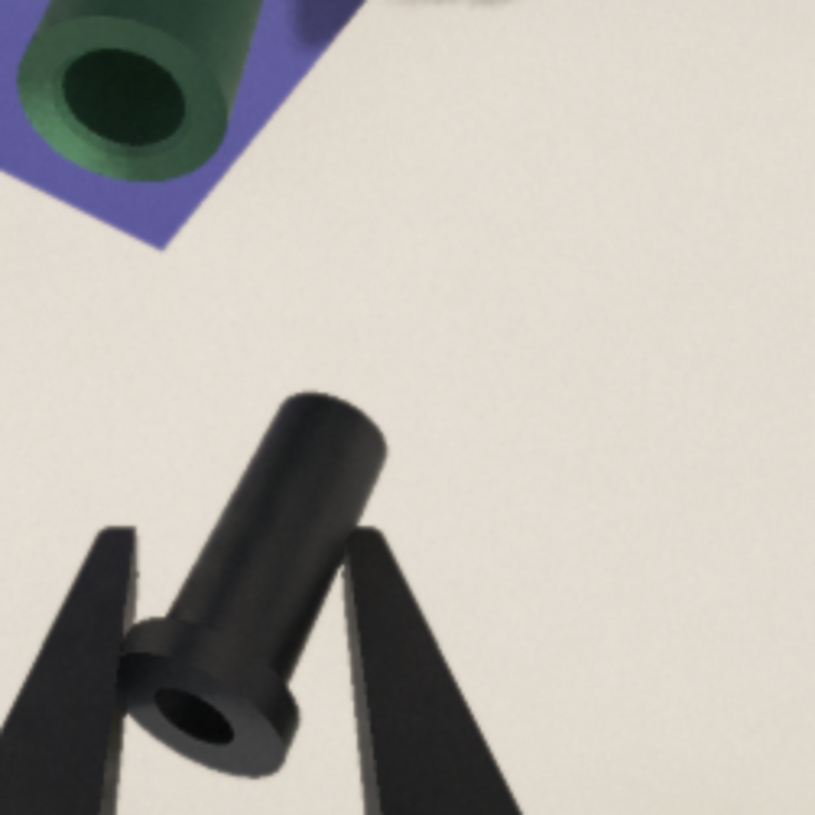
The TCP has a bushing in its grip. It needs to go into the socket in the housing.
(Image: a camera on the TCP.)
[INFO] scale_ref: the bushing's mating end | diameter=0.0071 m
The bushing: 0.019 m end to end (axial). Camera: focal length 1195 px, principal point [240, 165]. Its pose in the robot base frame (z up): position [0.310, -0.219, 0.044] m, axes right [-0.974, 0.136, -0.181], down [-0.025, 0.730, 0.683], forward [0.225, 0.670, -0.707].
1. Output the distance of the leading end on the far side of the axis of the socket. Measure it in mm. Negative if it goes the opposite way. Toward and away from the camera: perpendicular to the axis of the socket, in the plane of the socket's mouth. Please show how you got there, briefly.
Leading end at [331, 435], socket at [121, 104]
Gap along the axis ≈ 9.9 mm
Pushed straight in, it lands at [350, 308]
Its miss has a component of 140.8 px further from the camera
Scale that way ≈ 10.97 px/mm
Offset = 140.8 / 10.97 = 12.8 mm
Answer: 12.8
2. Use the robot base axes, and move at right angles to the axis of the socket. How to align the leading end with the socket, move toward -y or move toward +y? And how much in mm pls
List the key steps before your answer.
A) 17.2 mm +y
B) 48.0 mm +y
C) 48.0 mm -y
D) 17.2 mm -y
Move to the right ≈ -16.8 mm, along [-0.95, 0.30, 0.00]
Move further from the camera ≈ -12.8 mm, along [0.30, 0.95, 0.00]
y: -16.8 × 0.3 + -12.8 × 0.95 = -17.2 mm
Answer: D
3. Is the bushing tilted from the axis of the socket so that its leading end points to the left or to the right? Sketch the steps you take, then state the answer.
Leading end at [331, 435]
10 mm back along its center line: [265, 570]
If it were straight, that would be at [307, 591]
The difference has a component of 46.5 px to the left
At about 18.56 px/mm, that's 46.5 / 18.56 = 2.5 mm
Its back end leans asin(2.5 / 10) = 14° that way, so its leading end points to the right
Answer: right
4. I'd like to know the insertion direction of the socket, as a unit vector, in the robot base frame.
[0.00, 0.00, -1.00]
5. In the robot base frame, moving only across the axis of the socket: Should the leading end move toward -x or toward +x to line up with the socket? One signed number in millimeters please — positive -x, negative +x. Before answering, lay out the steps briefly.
Move to the right ≈ -16.8 mm, along [-0.95, 0.30, 0.00]
Move further from the camera ≈ -12.8 mm, along [0.30, 0.95, 0.00]
x: -16.8 × -0.95 + -12.8 × 0.3 = 12.1 mm
Answer: -12.1
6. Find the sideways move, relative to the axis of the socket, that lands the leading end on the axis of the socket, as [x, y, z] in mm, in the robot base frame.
[12.1, -17.3, 0.0]
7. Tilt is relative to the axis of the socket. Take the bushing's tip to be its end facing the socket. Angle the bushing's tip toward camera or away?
toward
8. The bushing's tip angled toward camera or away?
away
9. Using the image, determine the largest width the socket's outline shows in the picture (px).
128 px
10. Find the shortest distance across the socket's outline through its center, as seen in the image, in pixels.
91 px
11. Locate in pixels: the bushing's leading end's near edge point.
[345, 400]
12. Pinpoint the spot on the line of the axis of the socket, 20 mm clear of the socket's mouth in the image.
[13, 382]
